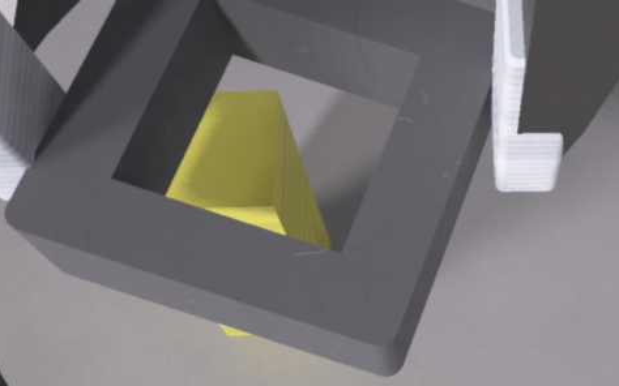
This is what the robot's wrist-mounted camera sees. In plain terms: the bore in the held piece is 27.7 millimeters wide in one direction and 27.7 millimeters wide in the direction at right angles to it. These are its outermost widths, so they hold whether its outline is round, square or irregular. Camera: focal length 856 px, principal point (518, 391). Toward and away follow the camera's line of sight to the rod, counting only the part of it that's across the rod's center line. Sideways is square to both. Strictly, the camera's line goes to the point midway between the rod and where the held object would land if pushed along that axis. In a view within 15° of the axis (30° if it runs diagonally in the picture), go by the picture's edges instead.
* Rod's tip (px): (207, 148)
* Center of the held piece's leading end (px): (291, 171)
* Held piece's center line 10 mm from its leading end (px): (276, 130)
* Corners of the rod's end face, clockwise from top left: (143, 92), (277, 90), (273, 206), (132, 210)
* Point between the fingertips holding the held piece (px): (284, 144)
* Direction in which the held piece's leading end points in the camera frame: [-0.08, 0.25, 0.96]
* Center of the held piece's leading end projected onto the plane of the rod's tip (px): (308, 216)
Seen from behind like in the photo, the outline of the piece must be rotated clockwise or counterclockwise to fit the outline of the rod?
counterclockwise
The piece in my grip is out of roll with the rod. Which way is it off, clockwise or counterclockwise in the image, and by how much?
Clockwise, by 20.3°.
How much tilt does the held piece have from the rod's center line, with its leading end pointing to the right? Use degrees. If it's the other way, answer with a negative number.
-0.4
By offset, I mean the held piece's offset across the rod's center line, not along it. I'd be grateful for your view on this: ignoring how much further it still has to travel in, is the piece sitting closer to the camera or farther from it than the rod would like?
closer
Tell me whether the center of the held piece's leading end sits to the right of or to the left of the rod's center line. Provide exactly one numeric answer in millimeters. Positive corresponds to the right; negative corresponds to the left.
+9
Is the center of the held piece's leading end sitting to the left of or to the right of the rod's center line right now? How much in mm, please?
9 mm right
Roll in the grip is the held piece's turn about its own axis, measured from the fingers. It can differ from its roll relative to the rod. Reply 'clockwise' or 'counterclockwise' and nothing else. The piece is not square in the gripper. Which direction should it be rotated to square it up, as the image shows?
counterclockwise
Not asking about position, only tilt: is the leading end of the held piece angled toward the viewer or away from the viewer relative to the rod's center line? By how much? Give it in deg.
3.8° away
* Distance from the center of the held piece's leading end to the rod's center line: 19 mm
